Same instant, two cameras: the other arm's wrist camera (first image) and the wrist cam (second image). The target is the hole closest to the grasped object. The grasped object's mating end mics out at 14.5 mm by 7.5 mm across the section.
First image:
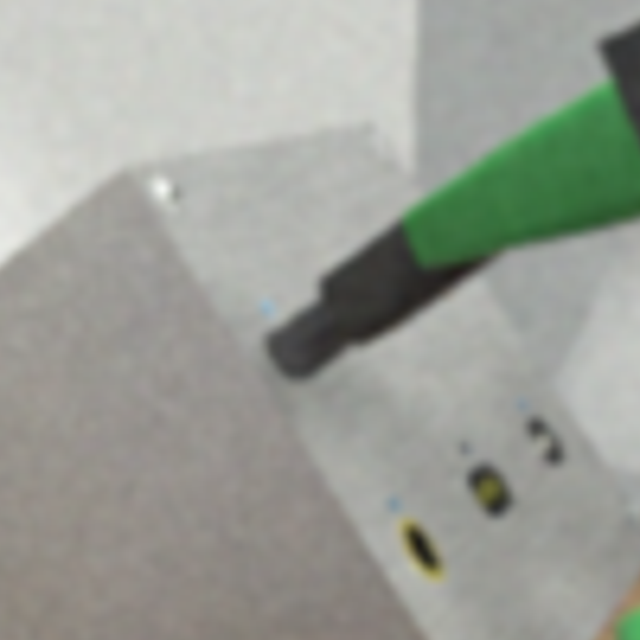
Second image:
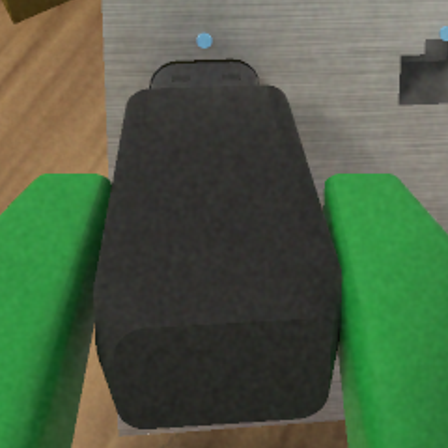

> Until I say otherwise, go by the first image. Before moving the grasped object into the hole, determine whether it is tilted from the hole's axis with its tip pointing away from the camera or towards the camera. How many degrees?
0°
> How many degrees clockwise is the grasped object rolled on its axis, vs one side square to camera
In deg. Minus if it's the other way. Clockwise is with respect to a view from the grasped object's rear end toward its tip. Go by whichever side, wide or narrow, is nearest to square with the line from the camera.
4
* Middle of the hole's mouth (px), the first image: [293, 351]
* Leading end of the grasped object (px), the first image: [295, 351]
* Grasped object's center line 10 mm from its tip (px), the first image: [352, 309]
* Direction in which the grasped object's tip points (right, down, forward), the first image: [-0.76, 0.60, 0.26]
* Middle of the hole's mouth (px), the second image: [204, 87]
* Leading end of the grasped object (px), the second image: [205, 88]
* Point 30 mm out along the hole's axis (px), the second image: [214, 220]
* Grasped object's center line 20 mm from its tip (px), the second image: [210, 166]
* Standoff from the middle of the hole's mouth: 0 mm
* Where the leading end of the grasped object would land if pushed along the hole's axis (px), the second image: [205, 87]
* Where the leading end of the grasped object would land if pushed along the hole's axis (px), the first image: [294, 352]
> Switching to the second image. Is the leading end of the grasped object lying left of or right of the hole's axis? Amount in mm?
0 mm
